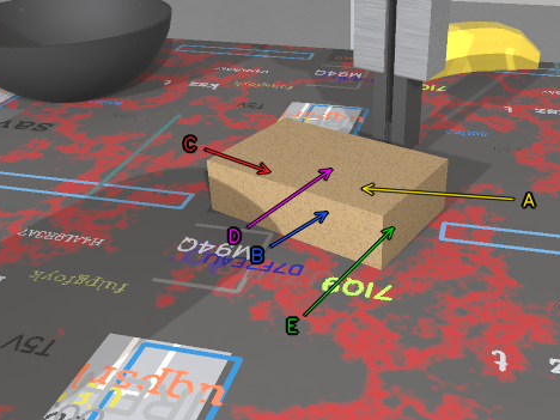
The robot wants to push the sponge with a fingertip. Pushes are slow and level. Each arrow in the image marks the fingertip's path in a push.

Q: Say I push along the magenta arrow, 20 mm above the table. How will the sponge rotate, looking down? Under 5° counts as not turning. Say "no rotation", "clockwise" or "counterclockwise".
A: no rotation
